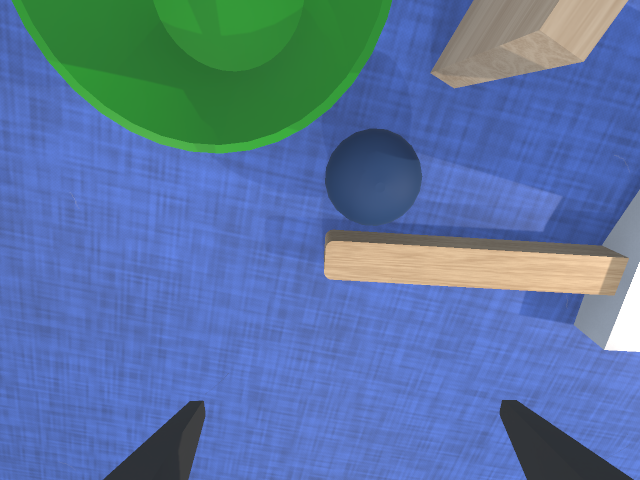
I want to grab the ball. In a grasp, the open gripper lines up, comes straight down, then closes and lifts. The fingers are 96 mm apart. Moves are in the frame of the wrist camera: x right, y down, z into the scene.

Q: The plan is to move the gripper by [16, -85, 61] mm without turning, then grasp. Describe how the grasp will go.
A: It's held firmly, and lifts cleanly.
